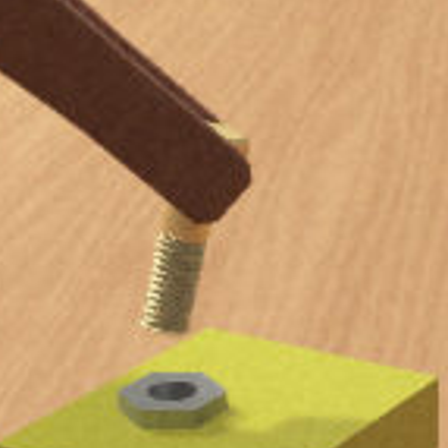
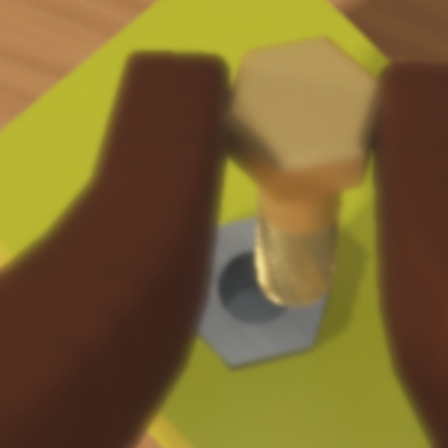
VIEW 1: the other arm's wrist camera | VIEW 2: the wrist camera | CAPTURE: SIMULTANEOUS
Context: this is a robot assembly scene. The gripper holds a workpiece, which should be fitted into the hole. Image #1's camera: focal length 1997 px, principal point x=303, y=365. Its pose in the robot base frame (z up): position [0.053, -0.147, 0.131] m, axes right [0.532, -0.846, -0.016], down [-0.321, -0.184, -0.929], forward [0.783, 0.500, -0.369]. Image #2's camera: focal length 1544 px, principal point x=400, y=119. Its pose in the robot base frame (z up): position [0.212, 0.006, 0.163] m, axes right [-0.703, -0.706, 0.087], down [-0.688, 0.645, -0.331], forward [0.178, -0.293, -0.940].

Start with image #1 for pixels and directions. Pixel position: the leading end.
x=164, y=327

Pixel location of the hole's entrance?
x=172, y=390

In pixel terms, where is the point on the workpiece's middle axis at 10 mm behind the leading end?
x=181, y=246

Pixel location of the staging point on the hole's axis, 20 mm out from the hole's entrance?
x=165, y=231

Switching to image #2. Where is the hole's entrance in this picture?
x=256, y=287

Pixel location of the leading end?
x=295, y=273

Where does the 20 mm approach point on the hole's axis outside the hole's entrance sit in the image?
x=255, y=221

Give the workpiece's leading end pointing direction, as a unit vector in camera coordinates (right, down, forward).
[-0.08, 0.54, 0.84]

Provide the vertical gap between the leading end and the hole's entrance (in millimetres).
9.3 mm

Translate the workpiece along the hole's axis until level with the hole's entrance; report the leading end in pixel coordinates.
x=293, y=300

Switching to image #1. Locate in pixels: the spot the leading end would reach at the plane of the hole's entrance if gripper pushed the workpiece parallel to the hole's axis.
x=168, y=401

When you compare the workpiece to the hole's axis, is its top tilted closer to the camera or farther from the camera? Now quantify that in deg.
farther, 2°

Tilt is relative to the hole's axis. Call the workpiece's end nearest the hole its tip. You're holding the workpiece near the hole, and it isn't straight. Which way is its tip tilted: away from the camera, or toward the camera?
toward

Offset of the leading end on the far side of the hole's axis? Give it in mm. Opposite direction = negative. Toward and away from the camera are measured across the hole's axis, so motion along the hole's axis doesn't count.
-3.2

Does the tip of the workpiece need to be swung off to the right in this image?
Yes.

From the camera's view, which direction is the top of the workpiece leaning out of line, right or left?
Right
